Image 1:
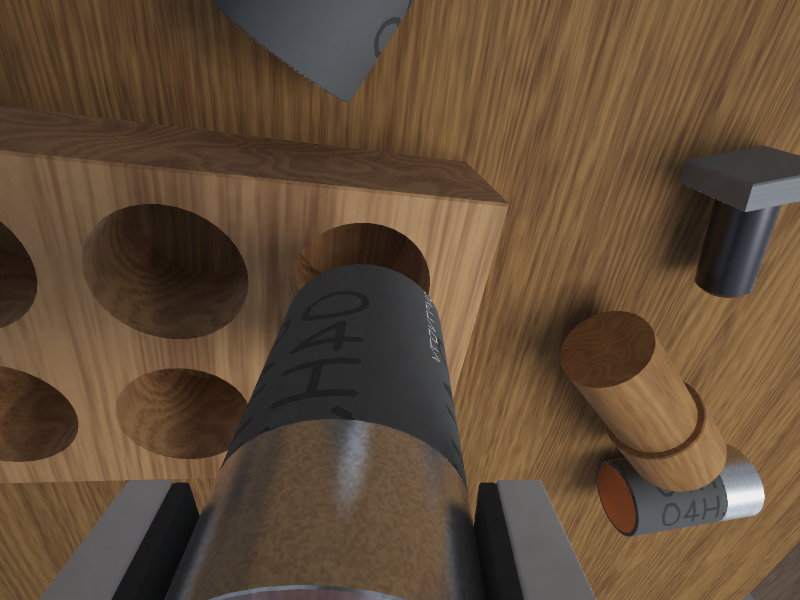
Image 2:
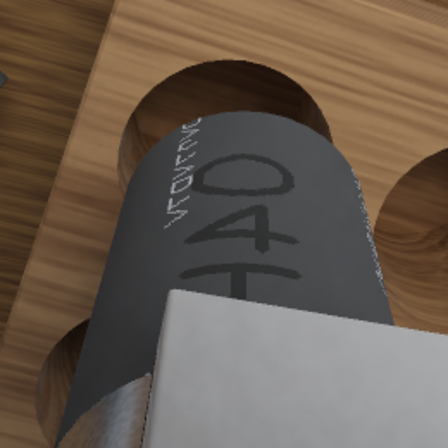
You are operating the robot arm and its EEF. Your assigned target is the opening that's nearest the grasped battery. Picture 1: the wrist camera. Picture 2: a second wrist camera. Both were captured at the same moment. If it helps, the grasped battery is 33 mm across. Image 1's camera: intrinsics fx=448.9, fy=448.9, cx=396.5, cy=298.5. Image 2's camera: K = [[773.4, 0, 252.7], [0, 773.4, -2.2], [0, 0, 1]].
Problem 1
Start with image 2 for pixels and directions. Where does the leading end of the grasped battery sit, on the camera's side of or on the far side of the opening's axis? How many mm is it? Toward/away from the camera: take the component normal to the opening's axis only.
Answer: far side, 1.3 mm
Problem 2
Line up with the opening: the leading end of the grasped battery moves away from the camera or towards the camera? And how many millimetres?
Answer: towards, 1.3 mm
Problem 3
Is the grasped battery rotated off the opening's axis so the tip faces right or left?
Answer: right
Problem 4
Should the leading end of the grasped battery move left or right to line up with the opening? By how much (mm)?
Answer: left, 1.4 mm
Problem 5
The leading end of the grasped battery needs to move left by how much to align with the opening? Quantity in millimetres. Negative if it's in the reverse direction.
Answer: 1.4
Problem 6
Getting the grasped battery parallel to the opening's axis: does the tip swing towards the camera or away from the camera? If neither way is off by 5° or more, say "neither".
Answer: away
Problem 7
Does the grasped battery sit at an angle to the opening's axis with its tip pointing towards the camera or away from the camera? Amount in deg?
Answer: towards, 7°
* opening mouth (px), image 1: [361, 288]
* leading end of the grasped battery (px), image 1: [363, 334]
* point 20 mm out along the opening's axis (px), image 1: [368, 338]
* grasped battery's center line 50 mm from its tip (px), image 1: [335, 571]
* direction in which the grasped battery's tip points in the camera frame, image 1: [0.00, -0.48, 0.88]
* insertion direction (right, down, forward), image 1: [-0.14, -0.52, 0.84]
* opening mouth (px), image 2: [227, 164]
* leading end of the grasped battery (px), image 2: [244, 218]
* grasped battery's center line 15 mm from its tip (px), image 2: [242, 293]
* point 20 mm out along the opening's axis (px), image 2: [234, 225]
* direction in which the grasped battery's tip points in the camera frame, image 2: [0.00, -0.31, 0.95]
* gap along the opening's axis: 16.2 mm
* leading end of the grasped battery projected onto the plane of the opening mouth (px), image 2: [236, 170]
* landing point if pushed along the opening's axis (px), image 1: [358, 295]
